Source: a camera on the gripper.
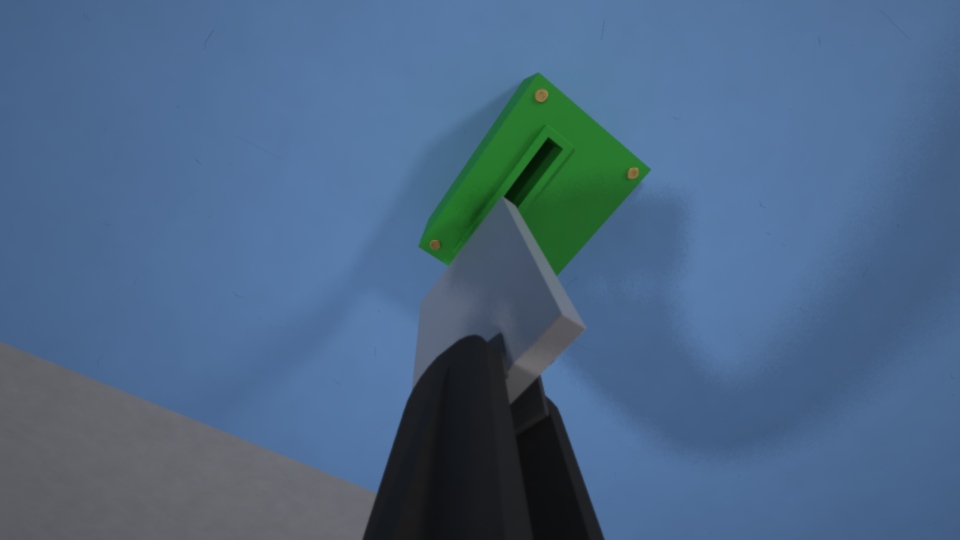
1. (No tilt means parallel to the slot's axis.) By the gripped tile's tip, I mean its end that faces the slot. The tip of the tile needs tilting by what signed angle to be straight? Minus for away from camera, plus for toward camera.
-3°

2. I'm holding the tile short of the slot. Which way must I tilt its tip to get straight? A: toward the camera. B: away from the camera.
B

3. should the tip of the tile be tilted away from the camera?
yes

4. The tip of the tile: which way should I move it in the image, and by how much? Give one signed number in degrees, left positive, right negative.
-4°

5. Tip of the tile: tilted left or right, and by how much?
Left by 4°

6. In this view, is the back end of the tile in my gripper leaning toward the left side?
No

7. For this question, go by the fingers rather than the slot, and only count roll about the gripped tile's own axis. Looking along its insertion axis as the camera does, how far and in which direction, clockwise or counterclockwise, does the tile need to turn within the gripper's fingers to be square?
It needs to turn 11° clockwise in the fingers.

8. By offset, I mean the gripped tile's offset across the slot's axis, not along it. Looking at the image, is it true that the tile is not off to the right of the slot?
Yes

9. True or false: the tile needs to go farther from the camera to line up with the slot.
False

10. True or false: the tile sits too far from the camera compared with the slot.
True

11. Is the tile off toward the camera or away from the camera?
away from the camera
